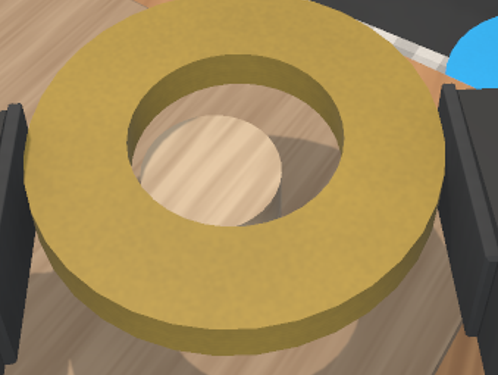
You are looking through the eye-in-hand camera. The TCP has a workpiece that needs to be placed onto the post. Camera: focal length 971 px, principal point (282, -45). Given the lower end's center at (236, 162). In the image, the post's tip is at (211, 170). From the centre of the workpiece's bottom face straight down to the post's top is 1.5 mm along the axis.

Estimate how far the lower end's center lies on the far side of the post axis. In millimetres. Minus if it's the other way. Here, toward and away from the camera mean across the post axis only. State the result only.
-0.4
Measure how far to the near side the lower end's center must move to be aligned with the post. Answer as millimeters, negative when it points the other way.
-0.4
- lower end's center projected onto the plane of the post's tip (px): (237, 171)
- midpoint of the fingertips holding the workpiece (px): (235, 134)
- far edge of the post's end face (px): (209, 115)
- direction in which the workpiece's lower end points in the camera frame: [-0.01, 0.76, 0.65]
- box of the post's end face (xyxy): [140, 115, 281, 231]
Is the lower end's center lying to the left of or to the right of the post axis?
right
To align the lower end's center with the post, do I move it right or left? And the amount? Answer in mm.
left, 2.9 mm
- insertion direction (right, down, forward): [-0.01, 0.76, 0.65]
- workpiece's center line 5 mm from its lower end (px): (235, 133)
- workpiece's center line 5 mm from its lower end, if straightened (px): (235, 133)
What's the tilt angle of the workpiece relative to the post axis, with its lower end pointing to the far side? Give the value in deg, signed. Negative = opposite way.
0
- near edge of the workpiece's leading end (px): (249, 356)
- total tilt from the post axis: 0°
